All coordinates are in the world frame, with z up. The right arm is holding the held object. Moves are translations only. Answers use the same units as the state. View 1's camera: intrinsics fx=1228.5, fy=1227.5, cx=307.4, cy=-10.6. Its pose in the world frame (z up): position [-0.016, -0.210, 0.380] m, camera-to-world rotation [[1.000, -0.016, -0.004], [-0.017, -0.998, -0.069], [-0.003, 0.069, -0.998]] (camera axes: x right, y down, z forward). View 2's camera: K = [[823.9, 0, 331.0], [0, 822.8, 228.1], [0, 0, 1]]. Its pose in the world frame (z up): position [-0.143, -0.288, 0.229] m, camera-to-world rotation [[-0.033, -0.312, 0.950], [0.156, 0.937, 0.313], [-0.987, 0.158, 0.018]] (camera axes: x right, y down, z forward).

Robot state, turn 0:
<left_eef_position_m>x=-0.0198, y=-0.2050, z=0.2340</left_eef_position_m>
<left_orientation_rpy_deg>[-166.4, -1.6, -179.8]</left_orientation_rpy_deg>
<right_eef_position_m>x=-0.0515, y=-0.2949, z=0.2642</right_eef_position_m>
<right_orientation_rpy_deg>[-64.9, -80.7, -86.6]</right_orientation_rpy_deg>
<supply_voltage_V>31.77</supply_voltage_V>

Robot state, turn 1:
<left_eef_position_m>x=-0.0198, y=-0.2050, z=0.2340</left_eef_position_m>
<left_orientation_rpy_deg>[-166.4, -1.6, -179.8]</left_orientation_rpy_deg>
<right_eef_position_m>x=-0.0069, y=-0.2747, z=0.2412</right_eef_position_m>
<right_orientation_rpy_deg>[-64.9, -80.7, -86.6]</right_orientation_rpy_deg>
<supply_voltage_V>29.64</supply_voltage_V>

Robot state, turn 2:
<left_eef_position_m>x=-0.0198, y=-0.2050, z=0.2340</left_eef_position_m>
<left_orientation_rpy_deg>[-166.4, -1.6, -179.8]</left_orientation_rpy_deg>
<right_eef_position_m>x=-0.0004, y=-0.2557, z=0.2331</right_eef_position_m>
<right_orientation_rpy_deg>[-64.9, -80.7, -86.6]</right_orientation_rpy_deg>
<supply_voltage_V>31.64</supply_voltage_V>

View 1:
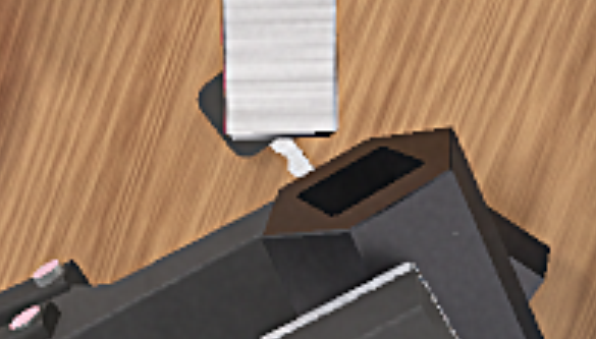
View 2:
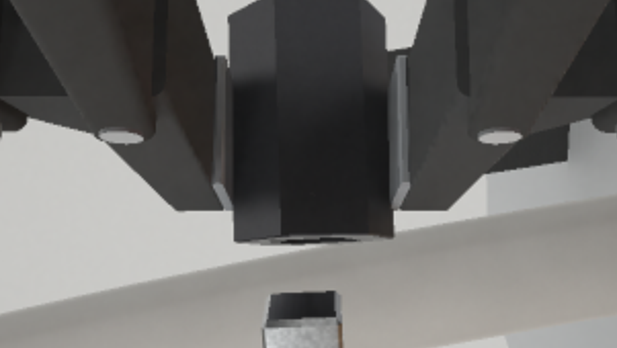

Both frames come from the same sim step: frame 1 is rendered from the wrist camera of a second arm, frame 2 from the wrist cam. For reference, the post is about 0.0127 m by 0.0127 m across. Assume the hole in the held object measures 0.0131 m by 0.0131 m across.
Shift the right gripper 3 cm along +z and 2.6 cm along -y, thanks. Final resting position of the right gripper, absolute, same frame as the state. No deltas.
x=-0.0004, y=-0.2817, z=0.2631
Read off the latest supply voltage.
31.64 V
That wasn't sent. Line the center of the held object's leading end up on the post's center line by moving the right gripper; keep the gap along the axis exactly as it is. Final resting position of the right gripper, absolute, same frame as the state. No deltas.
x=-0.0095, y=-0.2560, z=0.2357
